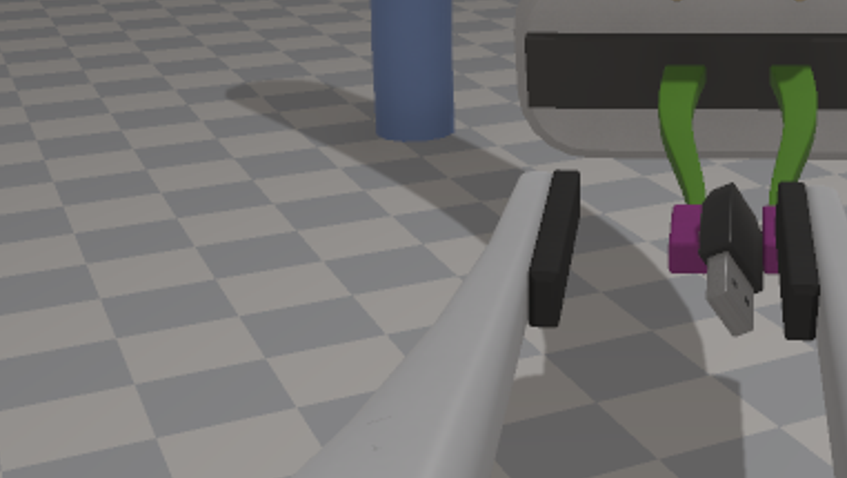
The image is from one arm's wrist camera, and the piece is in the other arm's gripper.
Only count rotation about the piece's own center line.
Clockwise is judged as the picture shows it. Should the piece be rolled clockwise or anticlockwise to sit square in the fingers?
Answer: Clockwise
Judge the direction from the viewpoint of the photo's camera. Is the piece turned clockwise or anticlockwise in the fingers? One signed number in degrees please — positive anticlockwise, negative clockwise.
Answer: 27
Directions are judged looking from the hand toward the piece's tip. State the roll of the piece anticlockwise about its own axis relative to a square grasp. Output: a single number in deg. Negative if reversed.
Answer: -27
